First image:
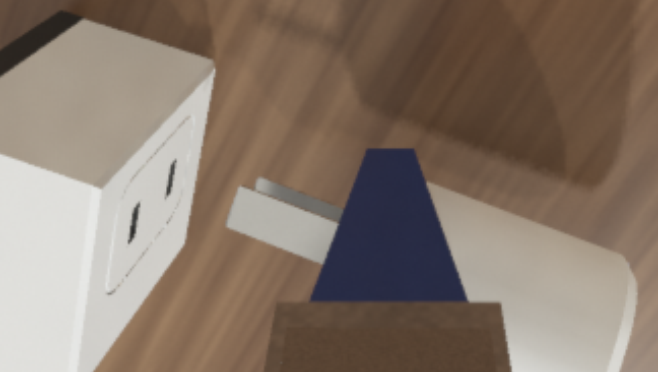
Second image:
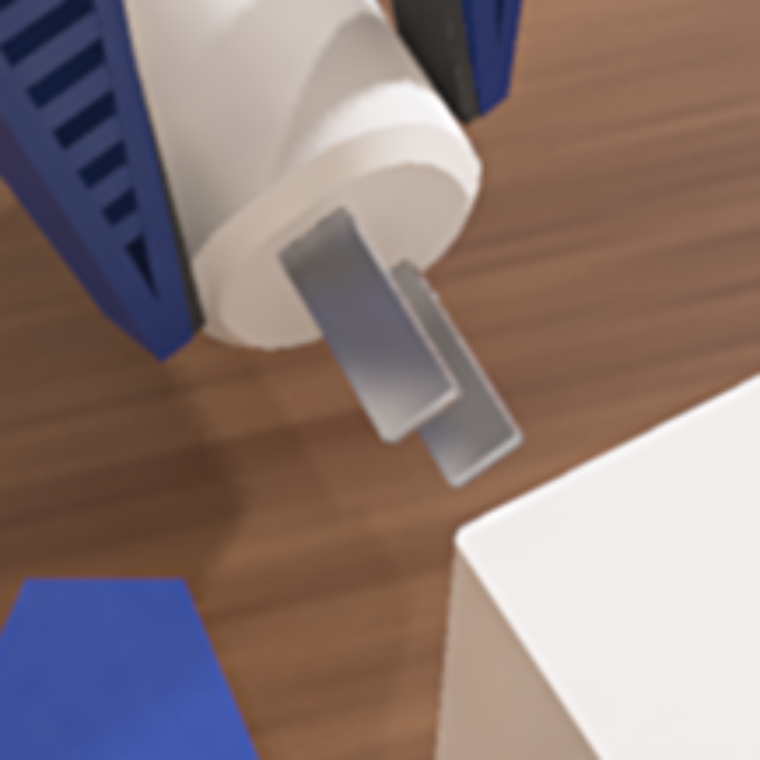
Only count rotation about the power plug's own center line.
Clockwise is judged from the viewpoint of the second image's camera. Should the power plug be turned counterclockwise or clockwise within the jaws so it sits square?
Clockwise
